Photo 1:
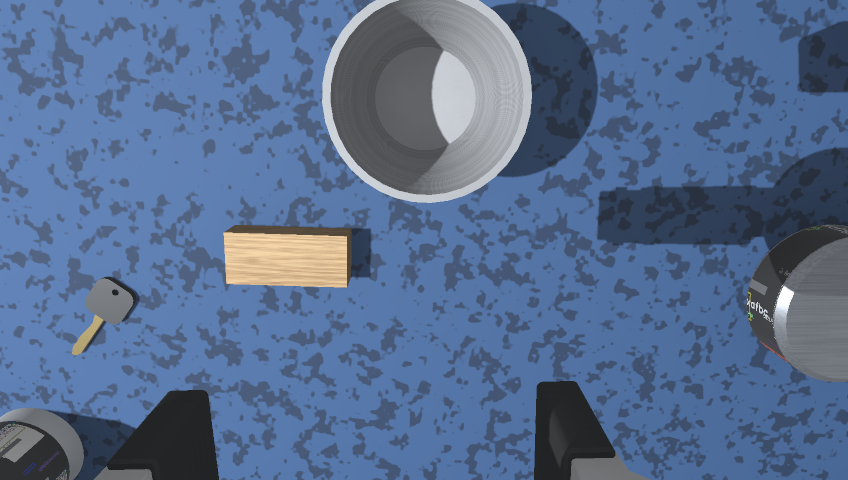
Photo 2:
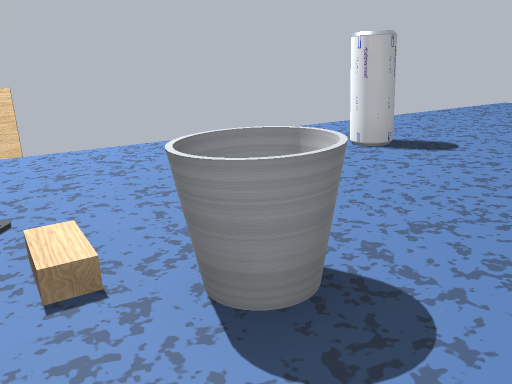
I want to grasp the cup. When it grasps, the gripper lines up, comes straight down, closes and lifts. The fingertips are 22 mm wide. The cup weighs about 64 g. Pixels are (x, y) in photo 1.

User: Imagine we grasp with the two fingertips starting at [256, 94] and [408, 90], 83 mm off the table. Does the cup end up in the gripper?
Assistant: No
